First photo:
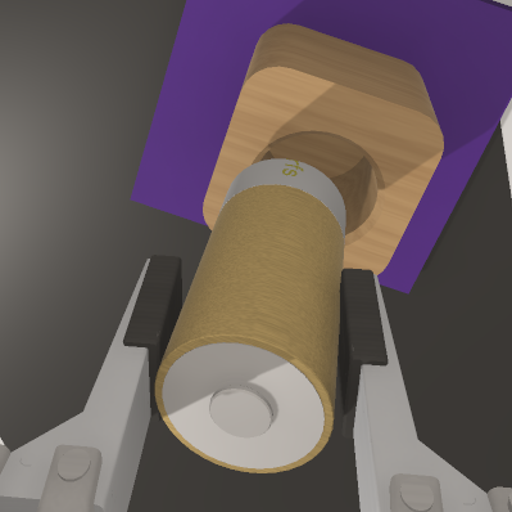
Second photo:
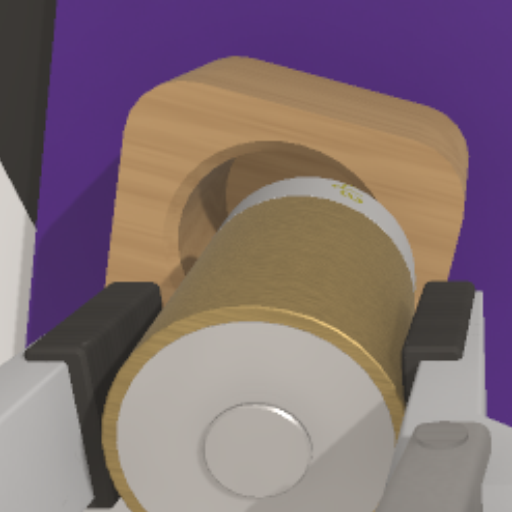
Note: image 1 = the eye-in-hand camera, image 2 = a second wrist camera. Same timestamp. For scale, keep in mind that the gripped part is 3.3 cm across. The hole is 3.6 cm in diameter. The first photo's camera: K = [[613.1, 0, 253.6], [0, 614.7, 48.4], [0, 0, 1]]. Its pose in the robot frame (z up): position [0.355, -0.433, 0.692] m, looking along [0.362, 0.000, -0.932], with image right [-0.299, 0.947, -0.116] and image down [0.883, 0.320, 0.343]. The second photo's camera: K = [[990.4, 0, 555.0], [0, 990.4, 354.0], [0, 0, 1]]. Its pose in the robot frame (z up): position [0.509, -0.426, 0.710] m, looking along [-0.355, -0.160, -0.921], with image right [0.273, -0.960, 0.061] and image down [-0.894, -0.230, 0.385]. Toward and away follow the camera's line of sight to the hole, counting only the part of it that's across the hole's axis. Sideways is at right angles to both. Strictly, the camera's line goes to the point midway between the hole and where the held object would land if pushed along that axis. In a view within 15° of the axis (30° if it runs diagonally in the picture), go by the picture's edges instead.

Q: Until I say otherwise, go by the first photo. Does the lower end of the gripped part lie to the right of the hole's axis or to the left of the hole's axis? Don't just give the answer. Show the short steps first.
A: Tip at (284, 211), hole at (314, 193)
Gap along the axis ≈ 10.6 mm
Pushed straight in, it lands at (287, 189)
Its miss has a component of 27.3 px to the left
Scale that way ≈ 3.49 px/mm
Offset = 27.3 / 3.49 = 7.8 mm
=> Left
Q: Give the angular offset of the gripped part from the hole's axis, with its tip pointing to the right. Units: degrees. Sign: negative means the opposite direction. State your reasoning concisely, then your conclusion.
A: Tip at (284, 211)
50 mm back along its center line: (252, 359)
If it were straight, that would be at (267, 362)
The difference has a component of 15.1 px to the left
At about 5.1 px/mm, that's 15.1 / 5.1 = 3.0 mm
Its back end leans asin(3.0 / 50) = 3° that way, so its tip points to the right
=> 3
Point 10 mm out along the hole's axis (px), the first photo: (313, 213)
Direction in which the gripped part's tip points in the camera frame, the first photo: [0.17, -0.34, 0.93]
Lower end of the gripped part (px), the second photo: (315, 274)
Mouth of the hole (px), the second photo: (279, 255)
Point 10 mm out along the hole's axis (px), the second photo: (268, 272)
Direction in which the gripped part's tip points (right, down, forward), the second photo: [-0.12, -0.39, 0.91]
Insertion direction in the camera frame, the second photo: [-0.06, -0.38, 0.92]
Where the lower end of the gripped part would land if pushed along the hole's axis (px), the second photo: (325, 255)
